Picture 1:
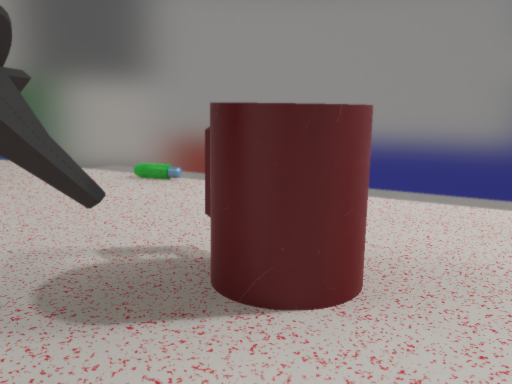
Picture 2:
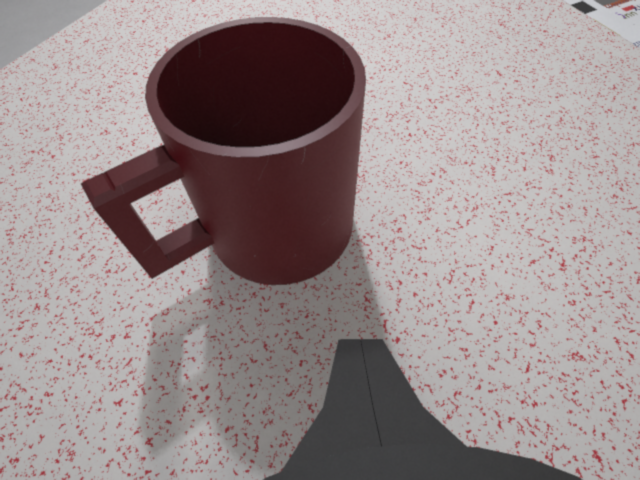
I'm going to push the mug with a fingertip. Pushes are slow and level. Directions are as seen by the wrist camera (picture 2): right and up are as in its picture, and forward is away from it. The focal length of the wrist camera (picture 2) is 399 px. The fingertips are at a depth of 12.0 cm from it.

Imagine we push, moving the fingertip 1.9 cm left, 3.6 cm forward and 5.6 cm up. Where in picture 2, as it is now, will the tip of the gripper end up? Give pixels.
(301, 177)

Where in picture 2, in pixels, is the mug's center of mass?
(260, 179)

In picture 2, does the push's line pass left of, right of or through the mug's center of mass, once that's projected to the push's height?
Right of it

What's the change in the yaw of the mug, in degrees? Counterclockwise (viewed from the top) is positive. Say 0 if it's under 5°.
13
